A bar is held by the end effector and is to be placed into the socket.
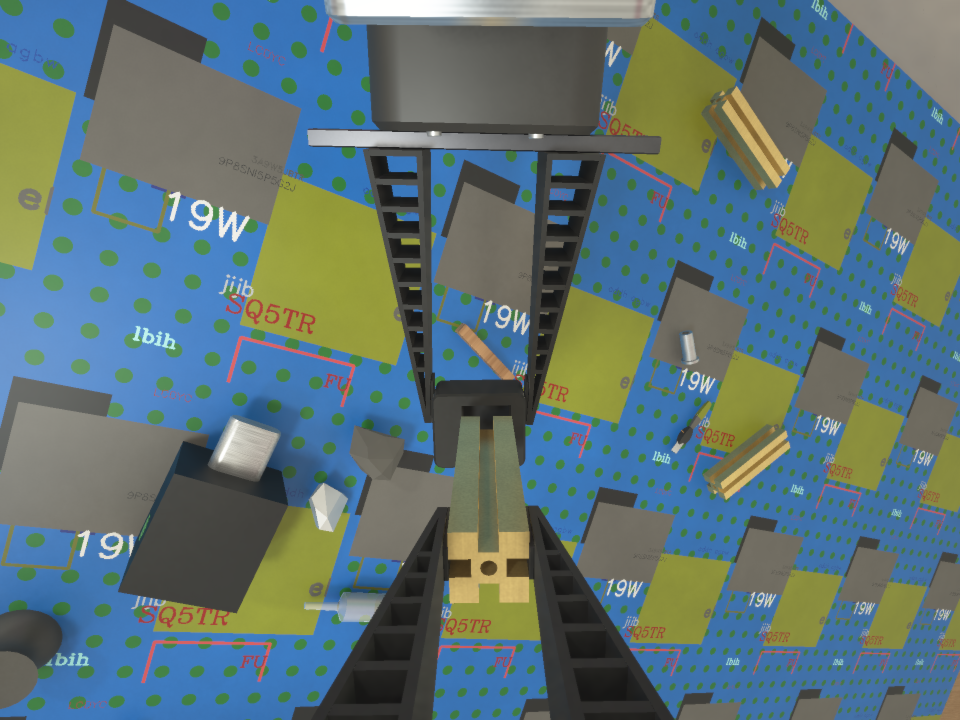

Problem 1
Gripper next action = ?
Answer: It's lined up and straight, so push it straight in.
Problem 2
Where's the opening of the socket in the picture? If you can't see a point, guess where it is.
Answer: [486, 429]
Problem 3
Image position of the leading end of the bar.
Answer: [486, 440]
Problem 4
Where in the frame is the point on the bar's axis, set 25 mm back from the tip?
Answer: [487, 466]
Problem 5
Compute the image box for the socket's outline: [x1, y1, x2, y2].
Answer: [461, 405, 511, 452]
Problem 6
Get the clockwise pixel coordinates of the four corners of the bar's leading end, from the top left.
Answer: [461, 416], [511, 415], [511, 462], [462, 463]
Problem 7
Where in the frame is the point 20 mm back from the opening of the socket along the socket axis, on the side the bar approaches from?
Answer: [486, 447]
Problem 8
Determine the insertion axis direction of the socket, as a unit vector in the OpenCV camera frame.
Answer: [0.00, -0.25, 0.97]
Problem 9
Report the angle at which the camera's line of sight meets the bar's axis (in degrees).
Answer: 22.0
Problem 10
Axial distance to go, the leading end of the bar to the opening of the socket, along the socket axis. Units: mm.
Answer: 12.3 mm
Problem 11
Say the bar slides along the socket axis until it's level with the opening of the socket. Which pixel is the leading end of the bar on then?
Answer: [486, 429]
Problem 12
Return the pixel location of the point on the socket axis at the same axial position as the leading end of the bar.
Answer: [486, 440]
